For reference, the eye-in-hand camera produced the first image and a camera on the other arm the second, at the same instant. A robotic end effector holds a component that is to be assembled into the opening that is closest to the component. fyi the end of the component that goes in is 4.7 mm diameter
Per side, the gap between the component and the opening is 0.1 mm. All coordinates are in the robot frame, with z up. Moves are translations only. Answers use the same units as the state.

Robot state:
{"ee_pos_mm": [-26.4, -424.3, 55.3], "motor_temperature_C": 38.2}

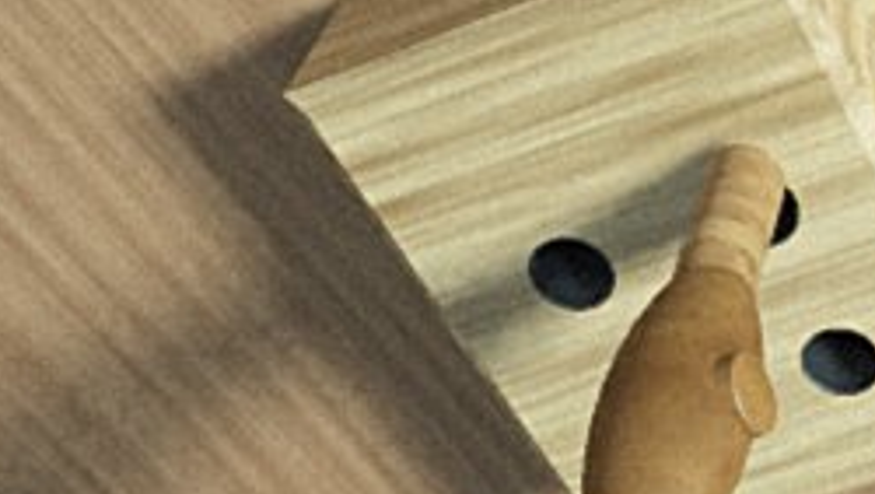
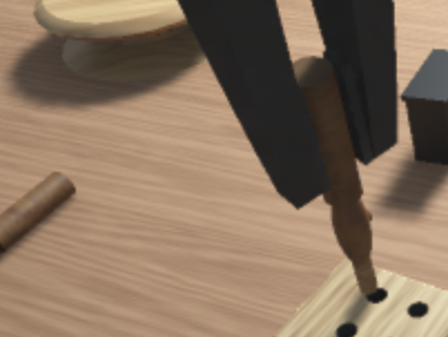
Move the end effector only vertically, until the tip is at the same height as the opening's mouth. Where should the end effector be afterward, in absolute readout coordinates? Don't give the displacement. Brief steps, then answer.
Now at [-26.4, -424.3, 55.3]
Move by [0.0, 0.0, -0.9]
x: -26.4 + 0.0 = -26.4
y: -424.3 + 0.0 = -424.3
z: 55.3 - 0.9 = 54.4
Answer: [-26.4, -424.3, 54.4]
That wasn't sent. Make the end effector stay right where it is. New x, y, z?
[-26.4, -424.3, 55.3]
